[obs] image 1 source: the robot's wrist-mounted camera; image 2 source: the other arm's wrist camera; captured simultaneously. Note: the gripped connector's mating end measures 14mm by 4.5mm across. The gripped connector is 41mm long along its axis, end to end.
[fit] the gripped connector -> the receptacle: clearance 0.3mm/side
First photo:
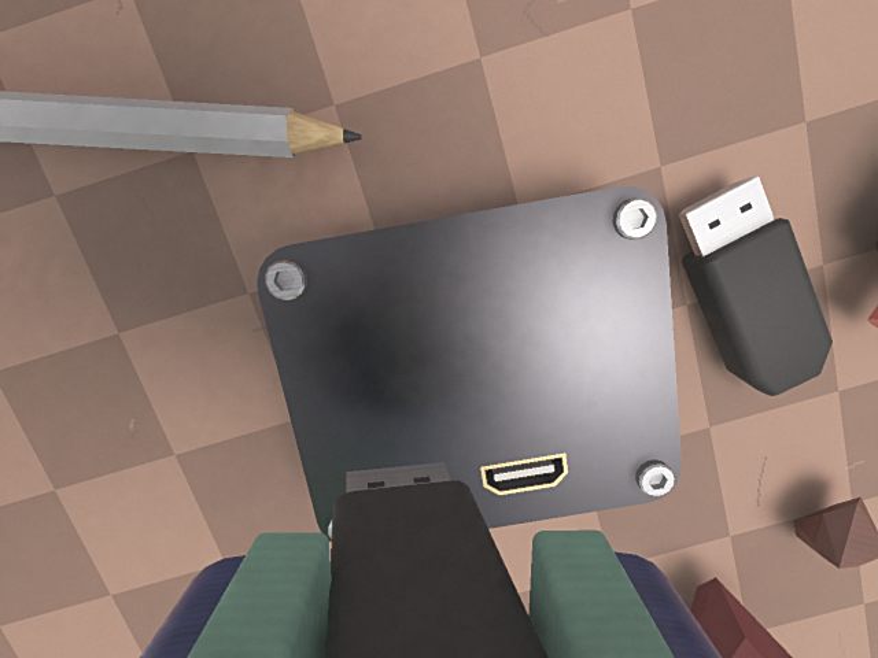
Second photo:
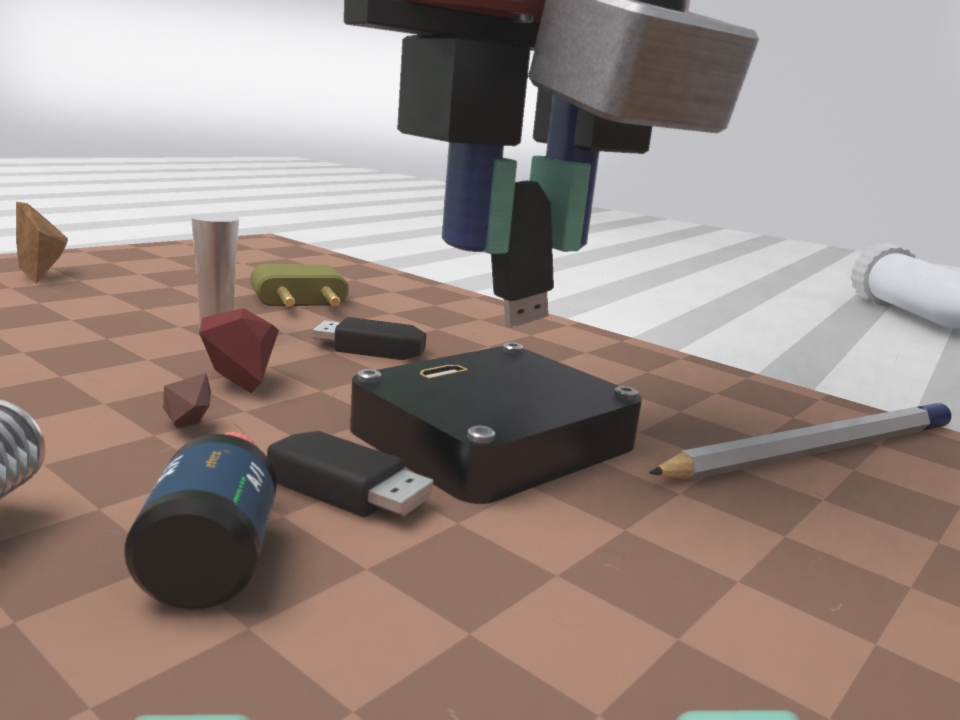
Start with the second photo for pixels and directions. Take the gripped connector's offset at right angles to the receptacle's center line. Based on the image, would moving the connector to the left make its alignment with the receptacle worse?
No
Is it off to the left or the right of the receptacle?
right
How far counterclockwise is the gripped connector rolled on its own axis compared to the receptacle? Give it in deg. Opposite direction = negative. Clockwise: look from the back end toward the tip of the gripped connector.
-10
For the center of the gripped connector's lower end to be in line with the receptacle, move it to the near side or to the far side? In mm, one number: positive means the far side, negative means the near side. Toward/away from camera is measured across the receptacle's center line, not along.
-5
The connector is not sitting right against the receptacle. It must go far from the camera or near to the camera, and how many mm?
Near to the camera, by 5 mm.
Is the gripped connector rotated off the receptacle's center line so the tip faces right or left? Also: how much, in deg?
9° right
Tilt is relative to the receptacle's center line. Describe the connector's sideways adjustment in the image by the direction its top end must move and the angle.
Right, 9°
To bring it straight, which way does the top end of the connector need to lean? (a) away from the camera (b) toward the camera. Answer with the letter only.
a
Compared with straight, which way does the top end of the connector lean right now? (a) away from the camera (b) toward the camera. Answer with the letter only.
b
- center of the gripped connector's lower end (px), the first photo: (396,480)
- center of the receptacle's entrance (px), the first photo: (525,475)
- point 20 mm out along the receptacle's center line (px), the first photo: (553,548)
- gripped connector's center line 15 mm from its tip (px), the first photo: (410,552)
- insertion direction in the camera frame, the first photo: [-0.02, -0.21, 0.98]
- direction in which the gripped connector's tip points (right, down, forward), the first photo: [-0.20, -0.23, 0.95]
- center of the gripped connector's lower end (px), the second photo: (525,320)
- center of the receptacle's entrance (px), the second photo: (442,370)
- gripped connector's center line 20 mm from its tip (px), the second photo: (521,256)
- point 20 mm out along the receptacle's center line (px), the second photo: (447,306)
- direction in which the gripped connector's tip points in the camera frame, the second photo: [0.07, 0.92, 0.38]
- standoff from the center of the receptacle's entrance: 17 mm
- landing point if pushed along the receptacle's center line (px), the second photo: (519,372)
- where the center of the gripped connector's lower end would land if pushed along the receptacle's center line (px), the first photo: (403,431)
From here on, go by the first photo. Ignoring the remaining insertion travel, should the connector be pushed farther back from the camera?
Yes.
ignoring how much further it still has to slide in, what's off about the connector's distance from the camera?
it's too close
